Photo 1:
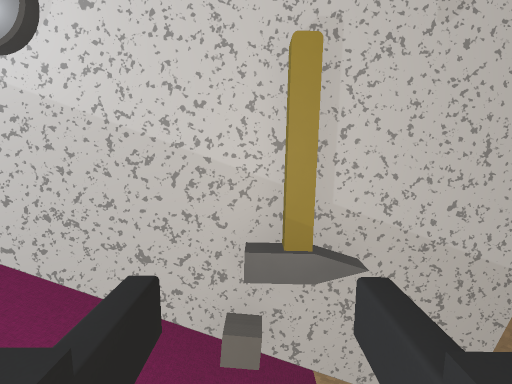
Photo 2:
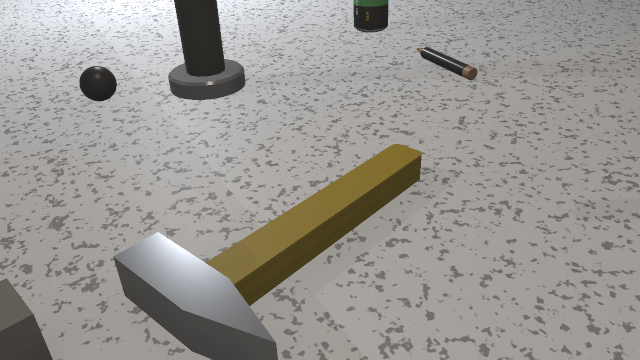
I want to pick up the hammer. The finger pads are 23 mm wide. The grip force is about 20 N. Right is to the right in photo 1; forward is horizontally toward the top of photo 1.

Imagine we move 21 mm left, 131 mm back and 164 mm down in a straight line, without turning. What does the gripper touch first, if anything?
Nothing
